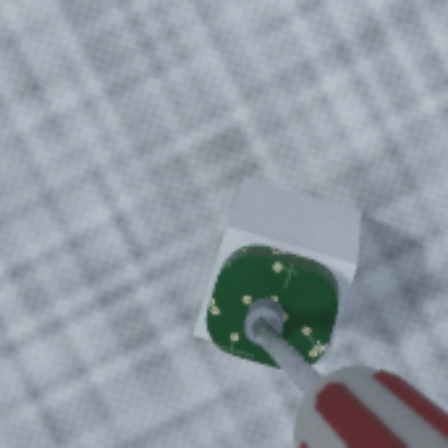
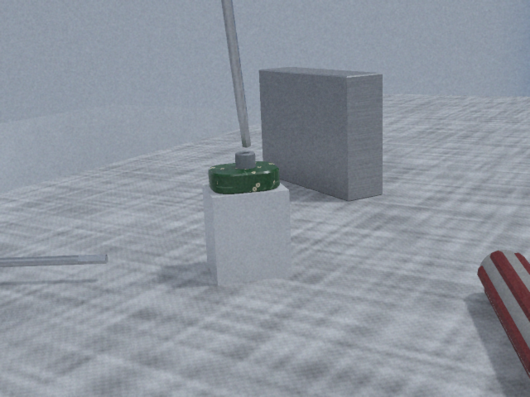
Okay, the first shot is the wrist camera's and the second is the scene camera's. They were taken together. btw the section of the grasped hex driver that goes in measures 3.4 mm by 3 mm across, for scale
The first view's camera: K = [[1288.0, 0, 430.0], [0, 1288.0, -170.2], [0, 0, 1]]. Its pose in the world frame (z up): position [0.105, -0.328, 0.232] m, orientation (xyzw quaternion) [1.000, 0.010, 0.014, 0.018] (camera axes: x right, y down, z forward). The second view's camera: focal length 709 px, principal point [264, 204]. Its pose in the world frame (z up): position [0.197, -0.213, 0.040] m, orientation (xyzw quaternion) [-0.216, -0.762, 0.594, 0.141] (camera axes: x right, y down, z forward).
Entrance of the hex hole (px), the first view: [263, 327]
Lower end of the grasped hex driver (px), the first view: [260, 328]
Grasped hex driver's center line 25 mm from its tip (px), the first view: [279, 349]
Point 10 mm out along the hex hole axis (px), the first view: [257, 351]
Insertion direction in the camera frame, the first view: [-0.03, -0.04, 1.00]
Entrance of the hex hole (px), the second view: [245, 152]
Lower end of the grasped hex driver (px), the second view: [246, 145]
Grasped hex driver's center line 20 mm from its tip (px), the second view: [239, 93]
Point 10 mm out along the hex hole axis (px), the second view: [243, 124]
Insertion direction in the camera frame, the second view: [0.04, 0.97, 0.26]
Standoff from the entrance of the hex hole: 0.0025 m
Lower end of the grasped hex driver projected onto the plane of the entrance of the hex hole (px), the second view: [247, 152]
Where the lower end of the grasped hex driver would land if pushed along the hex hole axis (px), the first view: [261, 322]

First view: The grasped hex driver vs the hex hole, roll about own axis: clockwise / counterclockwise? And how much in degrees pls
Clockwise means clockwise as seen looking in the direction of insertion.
Unclear from this view: probably between 12° clockwise and 22° counterclockwise. I'd look again from closer, or from another side.

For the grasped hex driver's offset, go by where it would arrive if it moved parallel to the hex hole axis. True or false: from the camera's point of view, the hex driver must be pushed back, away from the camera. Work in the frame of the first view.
True

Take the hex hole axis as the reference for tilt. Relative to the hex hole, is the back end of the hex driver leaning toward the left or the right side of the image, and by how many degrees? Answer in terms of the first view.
Toward the right side, 9 degrees

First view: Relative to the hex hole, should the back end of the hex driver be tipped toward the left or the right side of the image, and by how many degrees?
Toward the left side, 9 degrees

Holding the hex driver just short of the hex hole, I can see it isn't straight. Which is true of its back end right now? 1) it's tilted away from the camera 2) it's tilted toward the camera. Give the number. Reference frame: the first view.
2

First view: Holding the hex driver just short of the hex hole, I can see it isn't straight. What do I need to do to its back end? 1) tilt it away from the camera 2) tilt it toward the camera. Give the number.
1

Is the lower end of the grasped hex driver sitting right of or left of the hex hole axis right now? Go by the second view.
Right
